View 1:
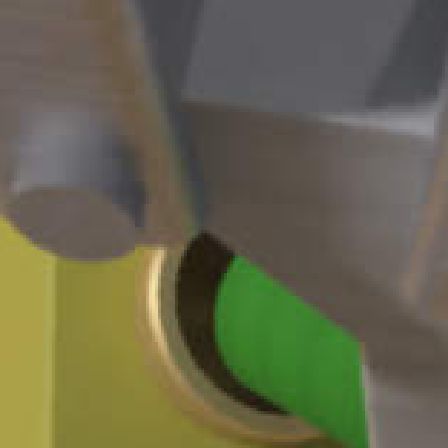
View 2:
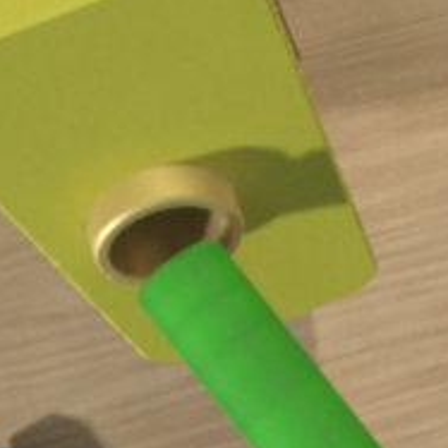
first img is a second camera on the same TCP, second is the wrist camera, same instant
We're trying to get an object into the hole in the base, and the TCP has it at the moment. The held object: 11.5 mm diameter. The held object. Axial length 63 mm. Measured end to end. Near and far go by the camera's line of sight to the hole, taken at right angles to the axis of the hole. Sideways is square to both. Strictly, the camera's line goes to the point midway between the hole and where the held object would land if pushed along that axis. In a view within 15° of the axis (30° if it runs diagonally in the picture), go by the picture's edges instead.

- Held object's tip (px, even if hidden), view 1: (289, 304)
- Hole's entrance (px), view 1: (285, 302)
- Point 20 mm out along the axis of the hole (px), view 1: (388, 242)
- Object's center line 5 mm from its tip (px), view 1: (332, 326)
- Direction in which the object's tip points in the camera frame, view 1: [-0.53, -0.40, 0.75]
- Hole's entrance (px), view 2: (171, 245)
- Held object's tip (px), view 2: (175, 267)
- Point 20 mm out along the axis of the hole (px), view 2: (216, 394)
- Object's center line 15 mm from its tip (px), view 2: (256, 369)
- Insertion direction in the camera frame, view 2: [-0.34, -0.84, 0.43]
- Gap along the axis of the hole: 2.6 mm
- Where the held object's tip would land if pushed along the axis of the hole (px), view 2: (169, 249)
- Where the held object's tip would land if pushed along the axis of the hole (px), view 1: (277, 310)

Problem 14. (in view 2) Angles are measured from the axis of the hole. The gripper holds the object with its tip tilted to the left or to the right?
The tip is tilted to the left.

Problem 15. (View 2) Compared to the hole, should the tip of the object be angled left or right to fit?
Right.

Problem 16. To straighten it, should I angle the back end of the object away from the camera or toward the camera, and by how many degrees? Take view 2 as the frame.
Toward the camera, 21 degrees

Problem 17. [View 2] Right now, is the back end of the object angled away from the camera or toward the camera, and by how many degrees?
Away from the camera, 21 degrees

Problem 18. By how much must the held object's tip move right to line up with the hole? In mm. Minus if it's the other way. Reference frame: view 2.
0.4

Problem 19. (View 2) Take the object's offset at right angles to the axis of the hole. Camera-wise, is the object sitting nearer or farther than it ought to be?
farther

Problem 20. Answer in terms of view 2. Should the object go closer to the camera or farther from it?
Closer
